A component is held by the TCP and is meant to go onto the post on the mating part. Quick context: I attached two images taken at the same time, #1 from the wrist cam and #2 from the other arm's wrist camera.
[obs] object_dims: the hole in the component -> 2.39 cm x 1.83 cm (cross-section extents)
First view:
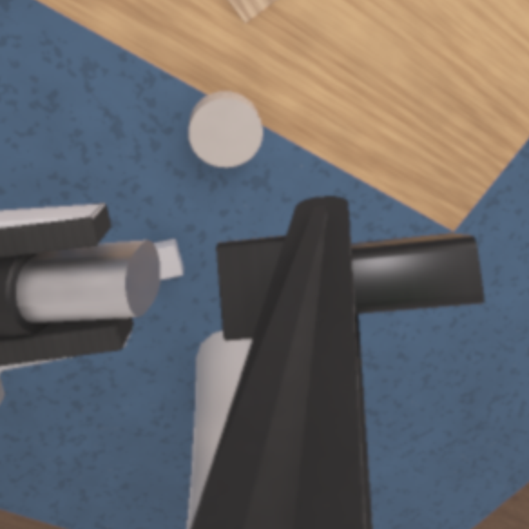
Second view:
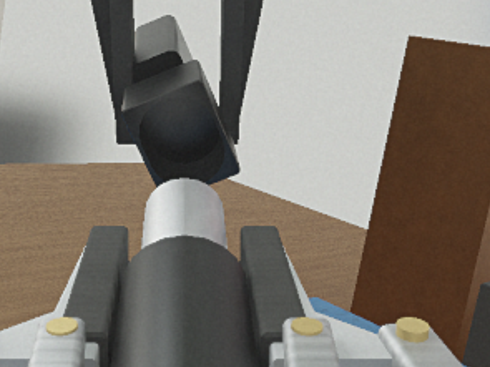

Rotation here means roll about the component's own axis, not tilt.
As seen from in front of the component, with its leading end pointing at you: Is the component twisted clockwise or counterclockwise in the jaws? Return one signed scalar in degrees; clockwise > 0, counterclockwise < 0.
-22.6
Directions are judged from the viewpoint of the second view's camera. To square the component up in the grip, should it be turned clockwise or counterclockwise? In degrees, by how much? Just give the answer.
clockwise, 22.6°
